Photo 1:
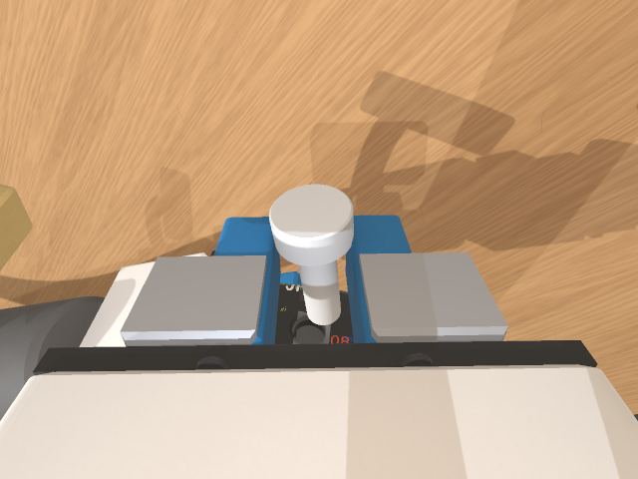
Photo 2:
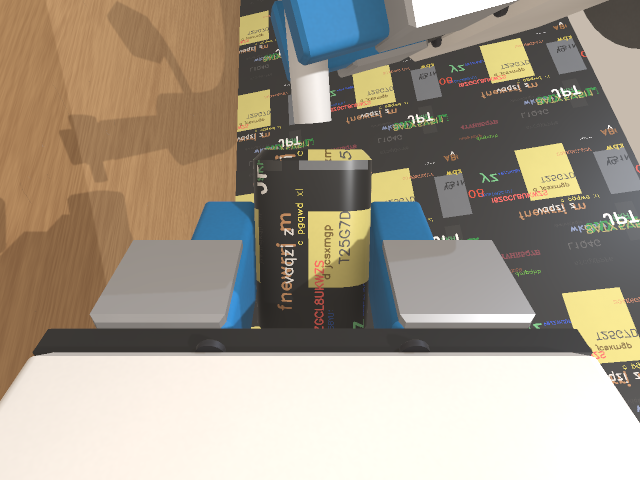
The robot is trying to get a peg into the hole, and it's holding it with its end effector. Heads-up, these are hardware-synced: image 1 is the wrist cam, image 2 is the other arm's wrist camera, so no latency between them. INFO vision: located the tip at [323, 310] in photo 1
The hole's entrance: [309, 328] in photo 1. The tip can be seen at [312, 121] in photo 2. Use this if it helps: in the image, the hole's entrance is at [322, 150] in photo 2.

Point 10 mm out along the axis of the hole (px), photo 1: [310, 312]
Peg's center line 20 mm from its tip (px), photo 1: [318, 268]
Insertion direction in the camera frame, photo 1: [-0.03, 0.64, 0.77]
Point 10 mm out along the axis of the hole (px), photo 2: [322, 112]
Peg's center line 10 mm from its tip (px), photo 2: [310, 83]
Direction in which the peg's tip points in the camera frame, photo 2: [0.08, 0.94, 0.34]
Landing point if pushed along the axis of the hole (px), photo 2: [312, 150]
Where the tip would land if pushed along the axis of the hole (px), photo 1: [322, 322]
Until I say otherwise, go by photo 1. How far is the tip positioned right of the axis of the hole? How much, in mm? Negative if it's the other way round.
+4.0
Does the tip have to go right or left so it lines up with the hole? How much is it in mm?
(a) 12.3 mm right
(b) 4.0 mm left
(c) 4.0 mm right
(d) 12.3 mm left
b
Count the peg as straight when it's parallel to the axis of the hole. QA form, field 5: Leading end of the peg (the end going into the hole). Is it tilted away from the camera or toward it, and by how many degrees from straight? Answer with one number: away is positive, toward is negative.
-5°
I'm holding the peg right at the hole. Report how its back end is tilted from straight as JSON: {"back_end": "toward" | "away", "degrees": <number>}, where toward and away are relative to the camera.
{"back_end": "away", "degrees": 5}
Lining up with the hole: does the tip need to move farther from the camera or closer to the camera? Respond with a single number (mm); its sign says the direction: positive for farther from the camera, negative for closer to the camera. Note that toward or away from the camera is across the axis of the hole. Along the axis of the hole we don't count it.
-2.4
